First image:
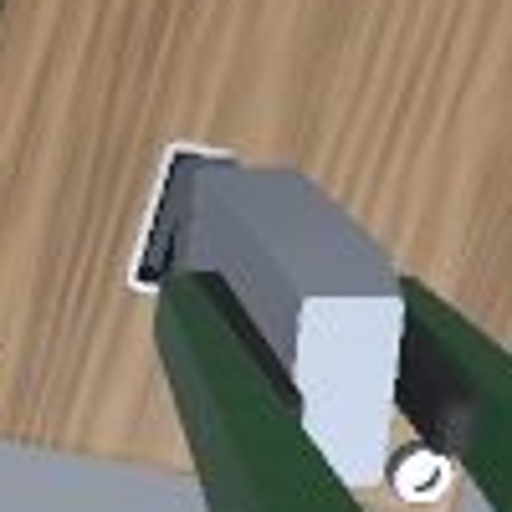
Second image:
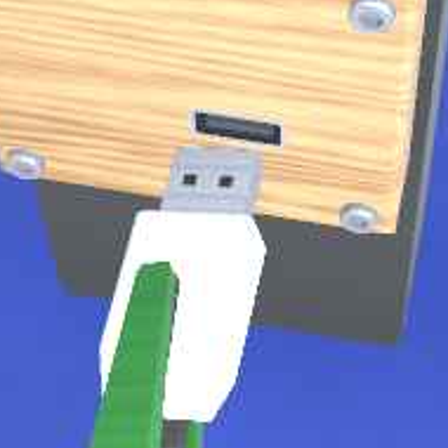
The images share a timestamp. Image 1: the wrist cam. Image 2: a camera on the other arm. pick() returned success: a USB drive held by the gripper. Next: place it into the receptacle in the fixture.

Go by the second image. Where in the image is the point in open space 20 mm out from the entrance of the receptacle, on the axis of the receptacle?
(207,244)

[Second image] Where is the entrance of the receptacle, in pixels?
(237,128)

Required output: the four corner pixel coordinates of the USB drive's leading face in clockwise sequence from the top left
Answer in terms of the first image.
(181,155), (235,156), (222,292), (169,291)

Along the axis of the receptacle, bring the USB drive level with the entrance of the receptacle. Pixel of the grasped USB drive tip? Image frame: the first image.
(185,206)

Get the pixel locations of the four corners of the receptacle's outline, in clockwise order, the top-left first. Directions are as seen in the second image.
(194,111), (280,124), (280,145), (196,132)

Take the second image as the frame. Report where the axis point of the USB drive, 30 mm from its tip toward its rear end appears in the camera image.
(173,342)

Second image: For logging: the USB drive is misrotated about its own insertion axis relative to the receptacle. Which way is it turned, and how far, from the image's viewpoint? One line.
counterclockwise 12 degrees

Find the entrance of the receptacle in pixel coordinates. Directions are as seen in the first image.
(180,220)

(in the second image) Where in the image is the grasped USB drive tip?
(220,156)

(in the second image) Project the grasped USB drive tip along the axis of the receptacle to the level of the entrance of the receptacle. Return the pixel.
(228,127)

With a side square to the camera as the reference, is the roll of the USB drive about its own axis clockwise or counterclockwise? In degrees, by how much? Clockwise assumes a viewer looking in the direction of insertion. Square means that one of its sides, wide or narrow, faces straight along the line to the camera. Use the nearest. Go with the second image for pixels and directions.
Counterclockwise, 23 deg

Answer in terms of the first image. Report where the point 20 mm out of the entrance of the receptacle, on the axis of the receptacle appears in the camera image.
(248,295)

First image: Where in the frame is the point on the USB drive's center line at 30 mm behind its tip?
(302,344)

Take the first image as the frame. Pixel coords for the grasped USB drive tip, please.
(201,224)
